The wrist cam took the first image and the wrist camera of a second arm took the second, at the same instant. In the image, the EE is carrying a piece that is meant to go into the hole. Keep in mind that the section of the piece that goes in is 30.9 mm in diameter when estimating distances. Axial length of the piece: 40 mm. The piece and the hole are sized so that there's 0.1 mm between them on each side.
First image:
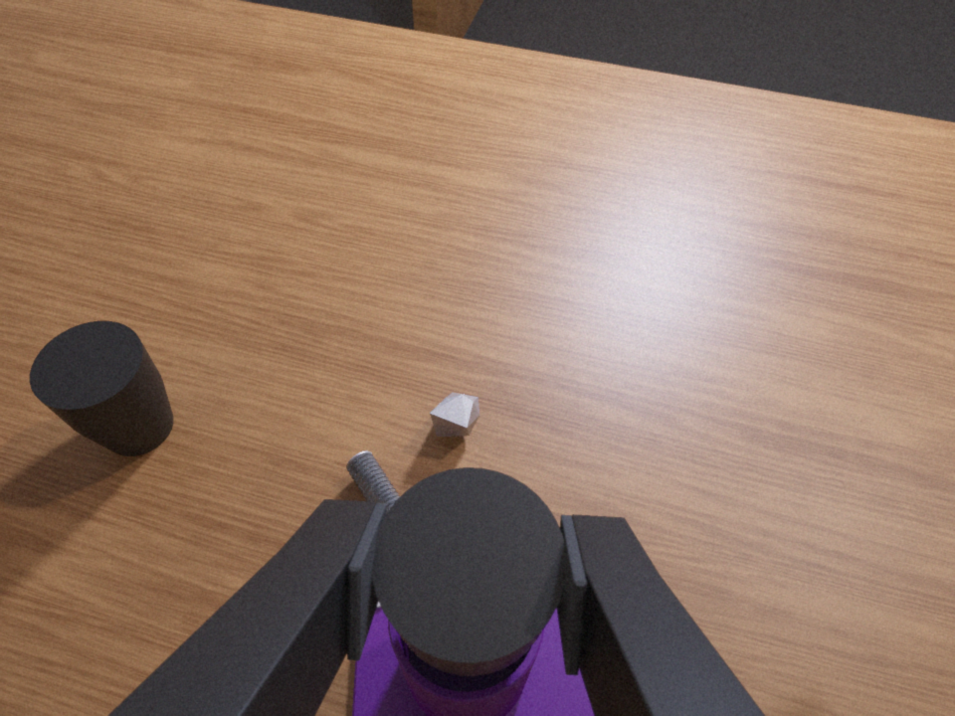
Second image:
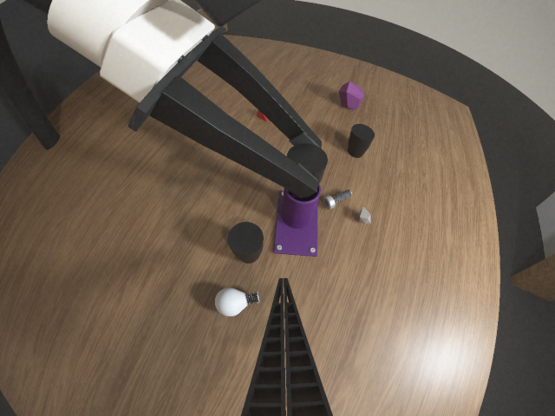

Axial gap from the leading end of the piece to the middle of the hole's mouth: 1.7 mm
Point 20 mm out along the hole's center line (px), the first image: (466, 587)
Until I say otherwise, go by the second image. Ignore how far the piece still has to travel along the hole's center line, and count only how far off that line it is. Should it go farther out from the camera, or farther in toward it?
Farther out from the camera, 1.1 mm.
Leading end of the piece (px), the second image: (302, 187)
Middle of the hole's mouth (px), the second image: (302, 187)
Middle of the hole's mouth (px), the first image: (466, 613)
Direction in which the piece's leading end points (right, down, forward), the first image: [0.00, 0.55, 0.84]
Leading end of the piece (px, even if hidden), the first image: (471, 612)
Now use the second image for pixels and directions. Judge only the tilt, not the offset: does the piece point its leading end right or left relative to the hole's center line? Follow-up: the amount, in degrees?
2° right
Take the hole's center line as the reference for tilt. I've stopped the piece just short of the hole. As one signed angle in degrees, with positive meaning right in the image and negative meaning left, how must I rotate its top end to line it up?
2°
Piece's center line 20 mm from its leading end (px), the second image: (304, 173)
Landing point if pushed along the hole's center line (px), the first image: (471, 614)
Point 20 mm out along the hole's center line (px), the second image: (305, 173)
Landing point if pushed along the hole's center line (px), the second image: (302, 188)
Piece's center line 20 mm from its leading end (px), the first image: (470, 588)
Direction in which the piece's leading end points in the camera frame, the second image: [-0.01, 0.52, 0.86]
